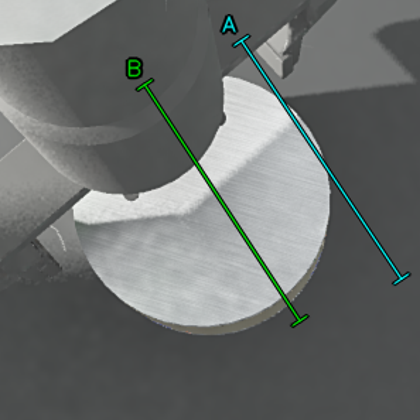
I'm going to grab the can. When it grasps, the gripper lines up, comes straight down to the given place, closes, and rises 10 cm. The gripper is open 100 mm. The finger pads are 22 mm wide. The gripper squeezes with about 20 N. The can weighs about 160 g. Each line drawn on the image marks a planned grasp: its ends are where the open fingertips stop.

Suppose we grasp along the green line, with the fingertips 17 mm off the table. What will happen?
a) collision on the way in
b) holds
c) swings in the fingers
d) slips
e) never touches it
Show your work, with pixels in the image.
Open fingertips: (144, 84) and (299, 320)
Way in: clear.
The fingers overlap it by 18 mm from their tips.
Width at the pads: 84 mm
Once gripped, the pads press on it head-on.
Weight: about 160 g
Center of mass: (206, 209), 6 mm horizontally from the middle of where it's gripped
The pads can hold that.
Answer: b
